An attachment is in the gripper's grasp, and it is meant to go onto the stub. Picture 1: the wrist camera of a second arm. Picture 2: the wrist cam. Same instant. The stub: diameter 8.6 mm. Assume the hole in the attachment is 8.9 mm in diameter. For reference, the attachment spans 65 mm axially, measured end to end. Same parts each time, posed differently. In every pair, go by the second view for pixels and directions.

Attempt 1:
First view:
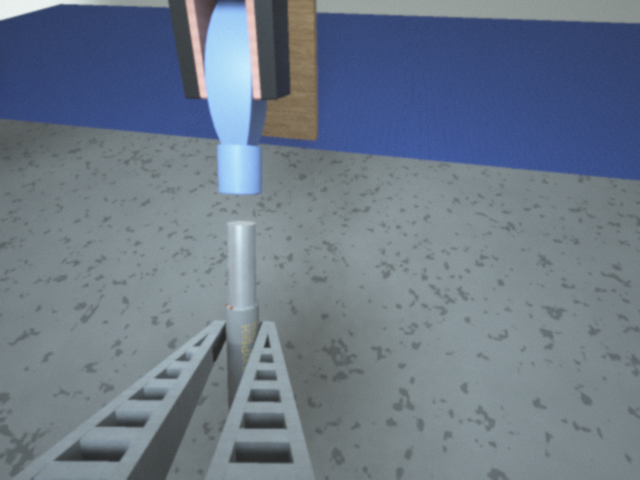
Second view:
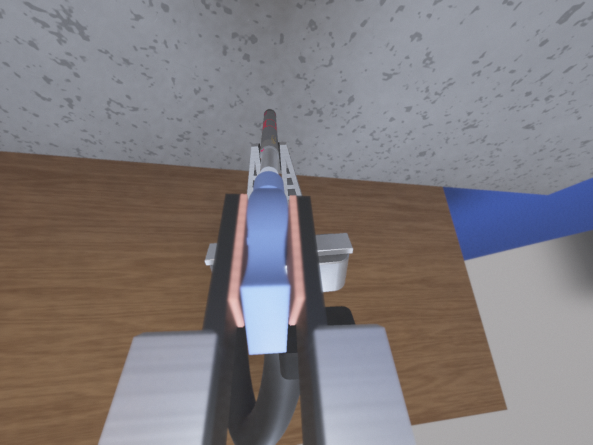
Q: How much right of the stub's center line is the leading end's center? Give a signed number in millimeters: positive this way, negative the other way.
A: 0
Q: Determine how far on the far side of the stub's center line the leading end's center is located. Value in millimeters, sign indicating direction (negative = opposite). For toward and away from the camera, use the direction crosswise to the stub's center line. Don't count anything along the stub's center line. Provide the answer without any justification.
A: 0
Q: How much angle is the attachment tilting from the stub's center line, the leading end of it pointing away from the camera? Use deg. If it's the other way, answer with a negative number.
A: 0.0
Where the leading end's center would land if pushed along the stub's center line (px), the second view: (269, 175)

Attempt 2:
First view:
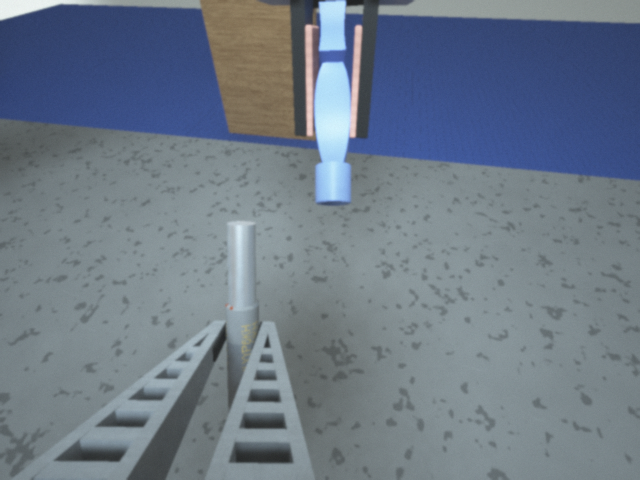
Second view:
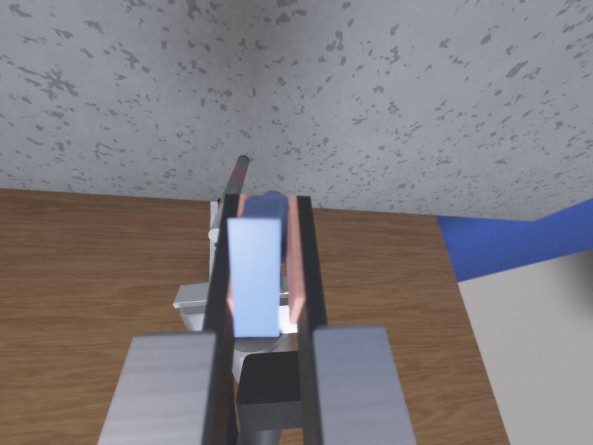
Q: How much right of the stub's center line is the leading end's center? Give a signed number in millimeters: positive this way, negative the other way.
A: 22
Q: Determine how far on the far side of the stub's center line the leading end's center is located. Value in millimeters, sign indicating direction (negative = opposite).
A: -26
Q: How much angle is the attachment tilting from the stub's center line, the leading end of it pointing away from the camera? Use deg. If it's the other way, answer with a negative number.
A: 12.9
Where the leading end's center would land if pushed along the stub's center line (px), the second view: (273, 199)
